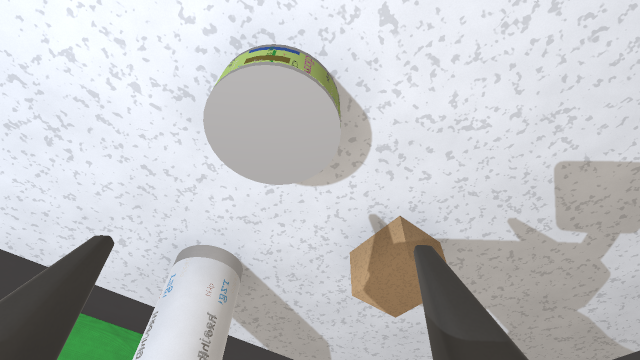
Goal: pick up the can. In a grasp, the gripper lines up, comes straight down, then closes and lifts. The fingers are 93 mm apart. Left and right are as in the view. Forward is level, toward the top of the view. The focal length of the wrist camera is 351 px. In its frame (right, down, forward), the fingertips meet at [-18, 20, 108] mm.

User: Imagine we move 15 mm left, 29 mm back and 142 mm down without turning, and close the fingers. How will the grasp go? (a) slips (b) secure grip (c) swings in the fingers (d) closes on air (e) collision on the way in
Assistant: b
